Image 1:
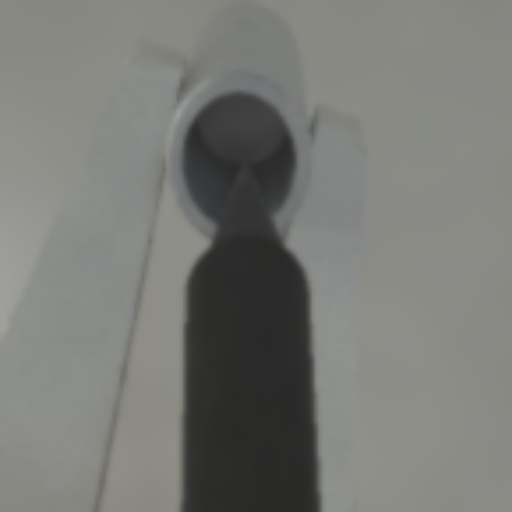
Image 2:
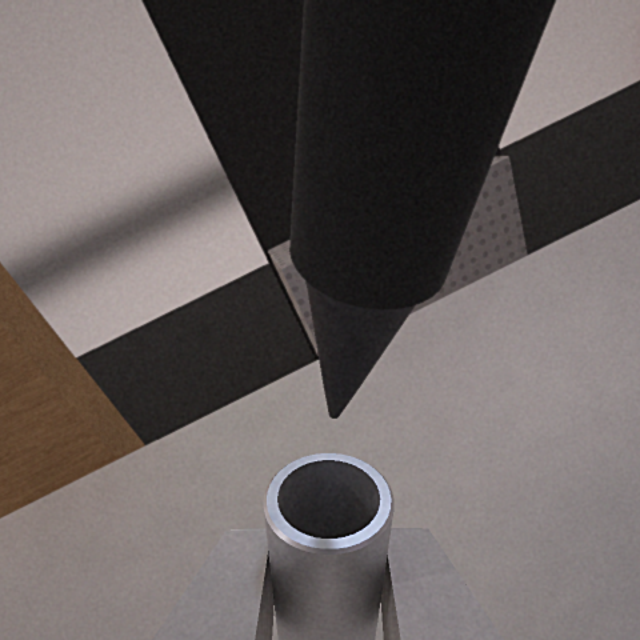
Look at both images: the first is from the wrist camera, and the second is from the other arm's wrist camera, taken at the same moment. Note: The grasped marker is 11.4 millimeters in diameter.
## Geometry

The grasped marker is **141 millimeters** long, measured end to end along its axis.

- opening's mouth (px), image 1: (239, 163)
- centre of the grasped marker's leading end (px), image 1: (245, 171)
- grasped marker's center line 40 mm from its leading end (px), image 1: (250, 447)
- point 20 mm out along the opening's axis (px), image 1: (235, 211)
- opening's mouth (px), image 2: (328, 496)
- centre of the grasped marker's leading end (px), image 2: (334, 414)
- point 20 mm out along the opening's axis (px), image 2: (331, 348)
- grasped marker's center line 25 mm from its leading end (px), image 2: (383, 189)
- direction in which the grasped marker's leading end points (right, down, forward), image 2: [-0.12, 0.60, 0.79]
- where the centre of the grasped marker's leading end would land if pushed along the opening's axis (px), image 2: (332, 486)
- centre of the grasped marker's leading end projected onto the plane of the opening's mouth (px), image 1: (247, 147)
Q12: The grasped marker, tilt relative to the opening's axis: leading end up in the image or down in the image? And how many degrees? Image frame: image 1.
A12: up, 17 degrees
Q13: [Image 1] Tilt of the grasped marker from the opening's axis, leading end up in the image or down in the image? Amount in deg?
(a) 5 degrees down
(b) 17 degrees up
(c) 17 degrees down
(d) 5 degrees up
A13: b
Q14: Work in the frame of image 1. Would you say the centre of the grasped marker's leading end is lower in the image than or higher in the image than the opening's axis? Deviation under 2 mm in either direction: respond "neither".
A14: neither
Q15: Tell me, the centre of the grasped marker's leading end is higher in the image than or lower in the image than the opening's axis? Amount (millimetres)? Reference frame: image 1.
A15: higher, 1.4 mm
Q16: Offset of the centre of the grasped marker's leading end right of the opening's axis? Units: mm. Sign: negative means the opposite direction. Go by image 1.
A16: 0.8
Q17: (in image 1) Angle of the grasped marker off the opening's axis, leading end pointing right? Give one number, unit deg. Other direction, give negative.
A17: -1
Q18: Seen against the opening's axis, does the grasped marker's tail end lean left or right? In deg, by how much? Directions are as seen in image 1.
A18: right, 1 degree
